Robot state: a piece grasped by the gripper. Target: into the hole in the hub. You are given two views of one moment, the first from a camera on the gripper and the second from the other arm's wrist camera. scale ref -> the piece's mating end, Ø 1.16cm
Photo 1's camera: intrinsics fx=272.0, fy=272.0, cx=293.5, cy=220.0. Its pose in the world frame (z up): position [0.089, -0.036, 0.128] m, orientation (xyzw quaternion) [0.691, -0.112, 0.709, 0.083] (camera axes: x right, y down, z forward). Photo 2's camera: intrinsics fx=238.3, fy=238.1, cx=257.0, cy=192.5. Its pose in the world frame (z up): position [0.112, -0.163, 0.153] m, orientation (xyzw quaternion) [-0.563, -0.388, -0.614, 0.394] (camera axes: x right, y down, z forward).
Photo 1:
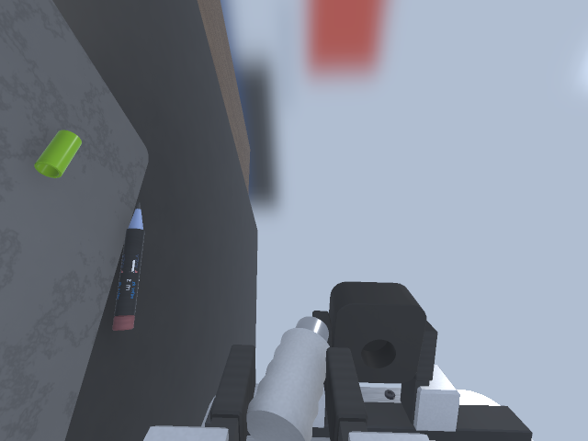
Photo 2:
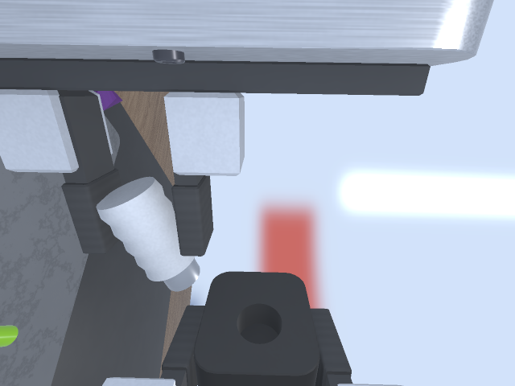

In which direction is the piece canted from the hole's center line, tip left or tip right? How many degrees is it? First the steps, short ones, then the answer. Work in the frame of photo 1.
Tip at [313, 329]
30 mm back along its center line: [281, 414]
If it were straight, that would be at [320, 410]
The difference has a component of 40.0 px left
At about 3.98 px/mm, that's 40.0 / 3.98 = 10.1 mm
Its tail end leans asin(10.1 / 30) = 20° that way, so its tip points right
Answer: right, 20°

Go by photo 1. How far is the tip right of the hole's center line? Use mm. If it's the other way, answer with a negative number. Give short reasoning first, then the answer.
Tip at [313, 329], hole at [378, 354]
Gap along the axis ≈ 3.9 mm
Pushed straight in, it lands at [312, 322]
Its miss has a component of 56.2 px left
Scale that way ≈ 2.72 px/mm
Offset = 56.2 / 2.72 = 20.7 mm
Answer: -20.7

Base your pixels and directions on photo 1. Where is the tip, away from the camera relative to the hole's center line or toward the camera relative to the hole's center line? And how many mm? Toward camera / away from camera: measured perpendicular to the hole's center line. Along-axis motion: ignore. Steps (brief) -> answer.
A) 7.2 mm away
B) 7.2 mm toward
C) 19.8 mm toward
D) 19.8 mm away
Photo 1: tip at [313, 329], hole at [378, 354]
Photo 2: tip at [184, 277], hole at [259, 322]
Let g be the gap along the axis, d the offset away from photo 1's camera, and s the offset to the right in photo 1
s ≈ -20.7 mm
In photo 1 it looks -13.3 mm out along the axis: 0.7 g + 0.71 d + 0.09 s = -13.3
In photo 2 it looks 12.5 mm out along the axis: 0.63 g - 0.75 d + 0.23 s = 12.5
Solving: g = 3.8 mm, d = -19.8 mm
Answer: C

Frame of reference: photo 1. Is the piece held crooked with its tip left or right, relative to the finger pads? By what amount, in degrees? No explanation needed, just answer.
right, 18°

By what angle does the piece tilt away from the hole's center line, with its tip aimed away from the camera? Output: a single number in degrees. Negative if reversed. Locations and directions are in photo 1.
-2

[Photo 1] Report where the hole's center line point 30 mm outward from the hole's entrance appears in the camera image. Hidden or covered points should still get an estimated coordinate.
[410, 437]

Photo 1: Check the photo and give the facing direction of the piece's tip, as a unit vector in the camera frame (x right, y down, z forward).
[0.32, -0.37, 0.87]

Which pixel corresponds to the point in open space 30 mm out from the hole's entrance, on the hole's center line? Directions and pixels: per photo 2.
[261, 234]

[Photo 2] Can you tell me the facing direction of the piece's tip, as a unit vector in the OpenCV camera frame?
[0.30, 0.83, 0.48]

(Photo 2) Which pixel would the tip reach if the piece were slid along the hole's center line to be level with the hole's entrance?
[185, 286]
